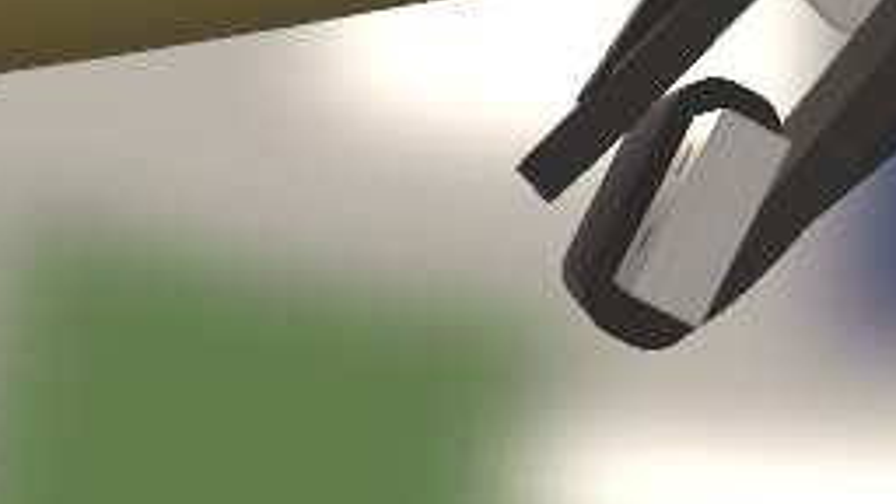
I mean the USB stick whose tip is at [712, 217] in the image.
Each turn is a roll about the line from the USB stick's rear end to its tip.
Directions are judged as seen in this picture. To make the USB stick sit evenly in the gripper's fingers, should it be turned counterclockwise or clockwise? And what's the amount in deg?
19° clockwise
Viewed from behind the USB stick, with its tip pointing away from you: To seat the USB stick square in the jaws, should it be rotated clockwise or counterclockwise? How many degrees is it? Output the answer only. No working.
19° counterclockwise
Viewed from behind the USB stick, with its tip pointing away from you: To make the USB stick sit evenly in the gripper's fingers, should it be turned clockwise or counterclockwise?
counterclockwise
